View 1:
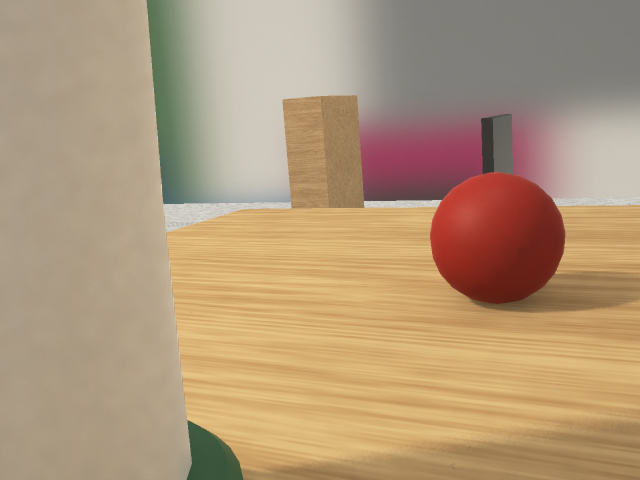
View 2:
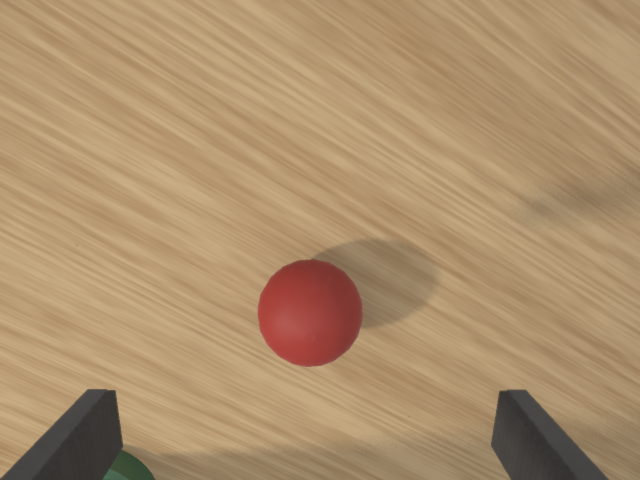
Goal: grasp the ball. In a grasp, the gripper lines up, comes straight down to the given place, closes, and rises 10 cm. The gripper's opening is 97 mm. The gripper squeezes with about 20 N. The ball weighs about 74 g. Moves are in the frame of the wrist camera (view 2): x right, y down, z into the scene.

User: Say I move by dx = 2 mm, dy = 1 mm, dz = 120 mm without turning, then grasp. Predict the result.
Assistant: It's held firmly, and lifts cleanly.

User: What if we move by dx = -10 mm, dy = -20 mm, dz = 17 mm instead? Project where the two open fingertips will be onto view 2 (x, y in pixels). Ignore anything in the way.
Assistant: (117, 324) and (434, 326)

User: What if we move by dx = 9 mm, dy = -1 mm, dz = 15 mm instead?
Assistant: (178, 392) and (502, 392)

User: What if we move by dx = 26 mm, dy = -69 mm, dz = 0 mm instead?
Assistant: (221, 149) and (592, 155)

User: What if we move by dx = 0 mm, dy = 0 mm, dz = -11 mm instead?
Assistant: (95, 440) and (515, 440)
